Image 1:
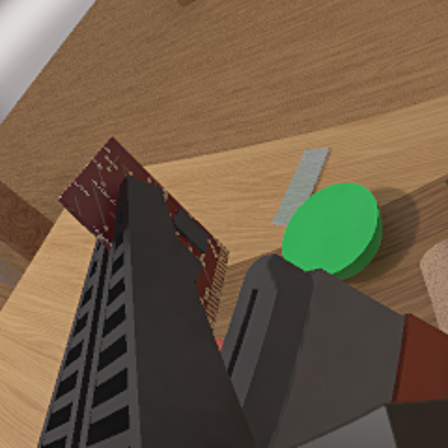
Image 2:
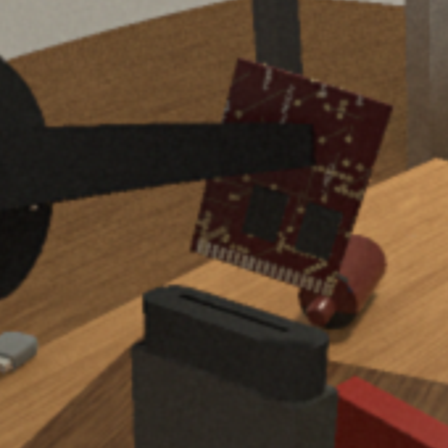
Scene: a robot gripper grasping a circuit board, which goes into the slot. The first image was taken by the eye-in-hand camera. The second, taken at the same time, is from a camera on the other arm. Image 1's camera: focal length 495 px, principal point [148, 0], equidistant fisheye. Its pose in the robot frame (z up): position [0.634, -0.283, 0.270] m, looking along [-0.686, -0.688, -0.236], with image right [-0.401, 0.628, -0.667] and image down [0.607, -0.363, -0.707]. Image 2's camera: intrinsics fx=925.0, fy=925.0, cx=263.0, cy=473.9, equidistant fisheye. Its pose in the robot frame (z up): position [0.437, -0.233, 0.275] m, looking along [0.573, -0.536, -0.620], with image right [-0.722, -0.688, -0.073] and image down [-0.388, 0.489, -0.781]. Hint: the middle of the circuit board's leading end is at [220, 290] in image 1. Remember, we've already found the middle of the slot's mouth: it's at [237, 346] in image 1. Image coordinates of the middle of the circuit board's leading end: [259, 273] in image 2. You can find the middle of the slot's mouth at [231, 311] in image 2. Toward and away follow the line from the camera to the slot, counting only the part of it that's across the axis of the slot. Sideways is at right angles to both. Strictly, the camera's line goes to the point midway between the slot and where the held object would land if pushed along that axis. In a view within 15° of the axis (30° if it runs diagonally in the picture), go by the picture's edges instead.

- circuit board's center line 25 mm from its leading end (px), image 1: [159, 235]
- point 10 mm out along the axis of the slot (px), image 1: [212, 334]
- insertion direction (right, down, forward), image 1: [0.77, 0.63, 0.12]
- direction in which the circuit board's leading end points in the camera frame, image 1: [0.69, 0.72, -0.09]
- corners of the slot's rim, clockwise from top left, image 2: [176, 295], [182, 293], [290, 329], [284, 332]
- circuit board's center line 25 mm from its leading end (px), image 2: [285, 185]
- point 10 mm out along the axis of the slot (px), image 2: [231, 277]
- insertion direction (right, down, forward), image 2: [-0.04, 0.86, 0.51]
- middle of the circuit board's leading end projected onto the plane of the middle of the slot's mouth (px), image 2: [257, 326]
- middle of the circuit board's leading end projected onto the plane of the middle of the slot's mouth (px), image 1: [256, 309]

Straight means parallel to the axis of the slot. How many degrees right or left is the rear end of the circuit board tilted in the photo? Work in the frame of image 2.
12° right.

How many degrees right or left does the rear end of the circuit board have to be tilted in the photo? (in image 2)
12° left.

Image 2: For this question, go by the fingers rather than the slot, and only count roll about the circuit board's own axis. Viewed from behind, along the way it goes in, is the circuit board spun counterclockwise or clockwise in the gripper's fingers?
counterclockwise

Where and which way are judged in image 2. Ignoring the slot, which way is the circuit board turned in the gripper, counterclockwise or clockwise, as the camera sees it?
It's turned counterclockwise in the gripper.

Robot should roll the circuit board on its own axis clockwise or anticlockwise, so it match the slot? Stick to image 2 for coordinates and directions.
clockwise

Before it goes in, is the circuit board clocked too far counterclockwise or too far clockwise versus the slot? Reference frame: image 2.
counterclockwise

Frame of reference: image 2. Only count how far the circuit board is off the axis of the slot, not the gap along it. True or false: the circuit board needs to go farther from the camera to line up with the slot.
True

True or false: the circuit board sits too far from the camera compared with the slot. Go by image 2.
False

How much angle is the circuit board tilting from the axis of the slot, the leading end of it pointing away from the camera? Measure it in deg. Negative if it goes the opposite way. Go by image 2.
+7

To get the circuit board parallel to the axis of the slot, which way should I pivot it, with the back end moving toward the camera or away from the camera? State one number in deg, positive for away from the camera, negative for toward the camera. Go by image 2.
+7

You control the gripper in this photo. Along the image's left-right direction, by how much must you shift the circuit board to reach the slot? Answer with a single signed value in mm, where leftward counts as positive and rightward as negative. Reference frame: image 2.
+7.3 mm

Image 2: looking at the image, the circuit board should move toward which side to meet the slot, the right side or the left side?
the left side

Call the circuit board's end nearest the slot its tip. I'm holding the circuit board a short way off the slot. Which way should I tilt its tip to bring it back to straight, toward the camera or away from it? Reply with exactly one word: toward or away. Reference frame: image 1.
away

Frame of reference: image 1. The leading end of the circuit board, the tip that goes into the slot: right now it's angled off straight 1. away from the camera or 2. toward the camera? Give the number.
2
